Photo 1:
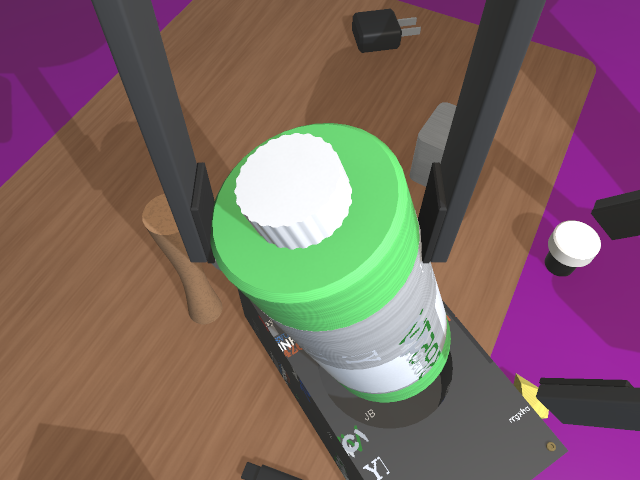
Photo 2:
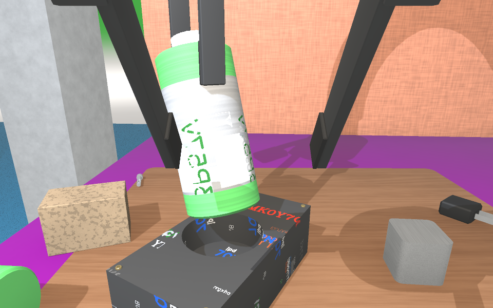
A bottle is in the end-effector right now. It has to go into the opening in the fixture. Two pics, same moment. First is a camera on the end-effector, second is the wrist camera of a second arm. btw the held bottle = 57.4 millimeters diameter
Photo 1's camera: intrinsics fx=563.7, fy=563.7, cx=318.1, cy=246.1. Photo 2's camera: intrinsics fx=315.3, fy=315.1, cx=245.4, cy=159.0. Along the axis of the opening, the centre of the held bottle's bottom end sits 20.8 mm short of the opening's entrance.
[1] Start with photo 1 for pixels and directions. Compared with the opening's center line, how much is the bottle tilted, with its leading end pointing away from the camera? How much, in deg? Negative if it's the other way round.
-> +9
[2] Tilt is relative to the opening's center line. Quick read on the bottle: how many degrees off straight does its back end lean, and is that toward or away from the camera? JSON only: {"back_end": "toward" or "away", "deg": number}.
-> {"back_end": "toward", "deg": 9}
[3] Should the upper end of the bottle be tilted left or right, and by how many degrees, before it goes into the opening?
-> Right, 15 degrees
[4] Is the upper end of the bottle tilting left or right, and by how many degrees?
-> Left, 15 degrees
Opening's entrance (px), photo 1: (385, 360)
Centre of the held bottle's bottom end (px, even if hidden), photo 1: (386, 339)
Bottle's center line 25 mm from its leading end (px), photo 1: (374, 320)
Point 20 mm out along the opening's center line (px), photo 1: (389, 344)
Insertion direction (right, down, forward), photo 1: [0.00, 0.53, 0.85]
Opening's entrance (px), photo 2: (223, 232)
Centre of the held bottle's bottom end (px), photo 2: (224, 207)
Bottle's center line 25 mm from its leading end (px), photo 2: (217, 176)
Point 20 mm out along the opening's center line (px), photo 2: (222, 209)
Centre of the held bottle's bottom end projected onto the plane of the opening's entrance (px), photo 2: (224, 230)
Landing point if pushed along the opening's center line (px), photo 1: (382, 355)
